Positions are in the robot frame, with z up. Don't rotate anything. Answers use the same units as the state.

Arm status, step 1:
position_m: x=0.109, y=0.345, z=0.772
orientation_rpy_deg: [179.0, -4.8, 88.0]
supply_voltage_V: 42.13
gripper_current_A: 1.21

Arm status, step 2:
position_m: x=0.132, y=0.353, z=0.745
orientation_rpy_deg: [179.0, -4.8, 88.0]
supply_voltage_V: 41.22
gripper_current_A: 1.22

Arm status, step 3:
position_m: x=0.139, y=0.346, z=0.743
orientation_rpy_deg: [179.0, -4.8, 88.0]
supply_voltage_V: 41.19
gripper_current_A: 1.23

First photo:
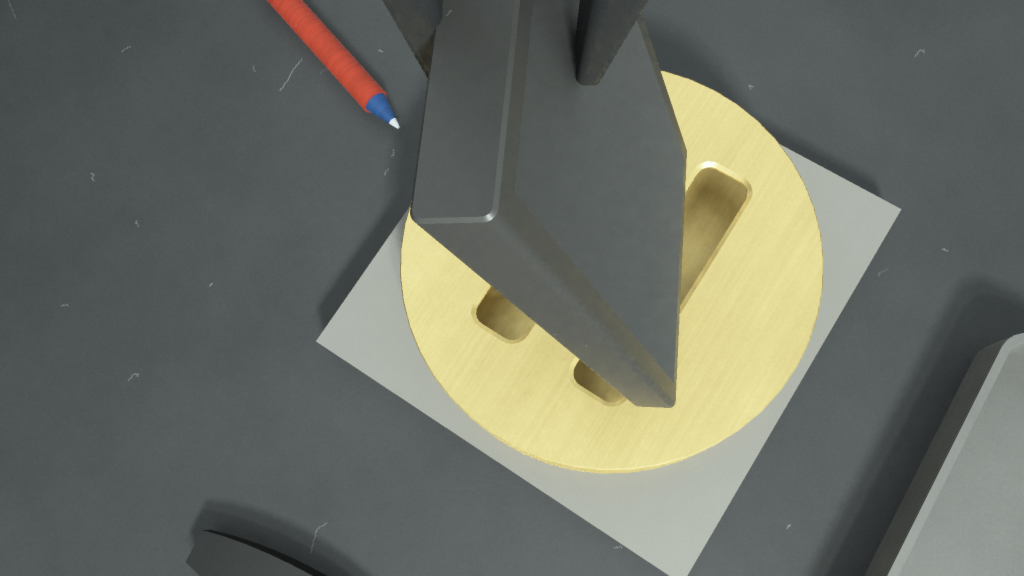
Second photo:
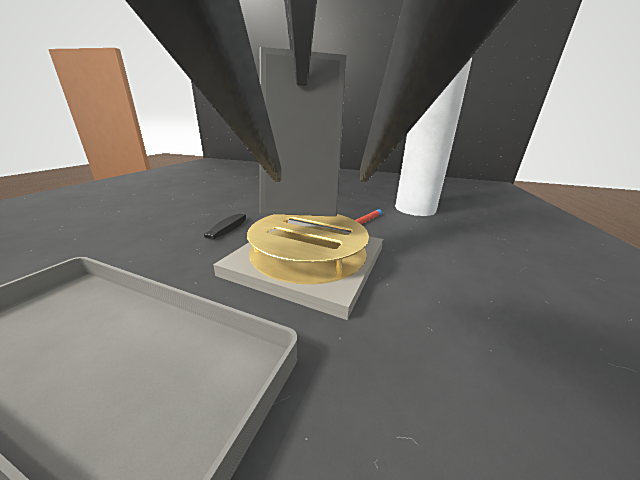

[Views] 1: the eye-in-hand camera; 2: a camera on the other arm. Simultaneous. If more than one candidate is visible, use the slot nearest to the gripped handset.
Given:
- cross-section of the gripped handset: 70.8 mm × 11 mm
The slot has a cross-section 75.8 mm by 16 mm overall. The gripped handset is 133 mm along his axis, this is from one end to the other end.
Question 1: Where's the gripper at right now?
x=0.139, y=0.346, z=0.743
